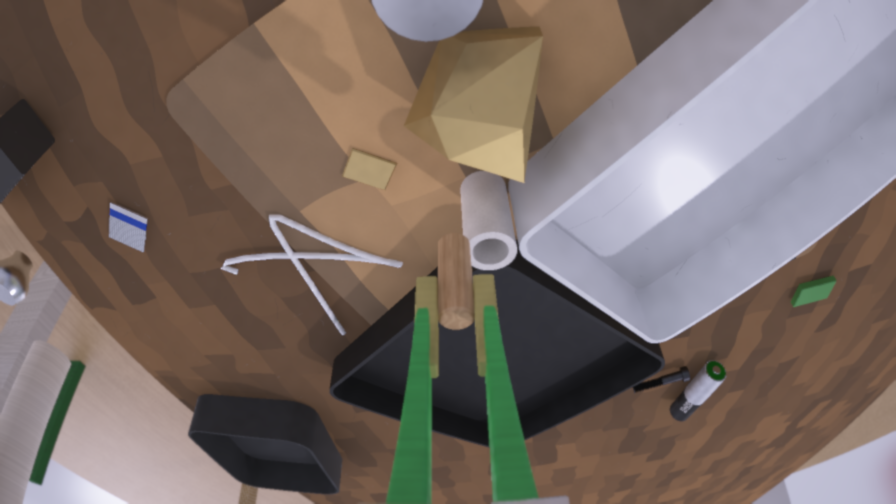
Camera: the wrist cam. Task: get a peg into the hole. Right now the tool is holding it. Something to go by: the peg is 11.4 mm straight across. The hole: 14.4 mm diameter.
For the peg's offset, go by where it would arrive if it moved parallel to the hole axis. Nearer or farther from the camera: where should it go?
farther
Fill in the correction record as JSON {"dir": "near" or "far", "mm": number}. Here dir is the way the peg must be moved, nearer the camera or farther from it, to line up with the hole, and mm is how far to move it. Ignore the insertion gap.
{"dir": "far", "mm": 15.4}
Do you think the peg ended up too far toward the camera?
Yes
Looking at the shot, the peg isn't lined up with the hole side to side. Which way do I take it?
Right
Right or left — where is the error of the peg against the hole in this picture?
Left
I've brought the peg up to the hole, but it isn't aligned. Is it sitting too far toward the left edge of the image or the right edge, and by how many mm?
The left edge, 13.4 mm
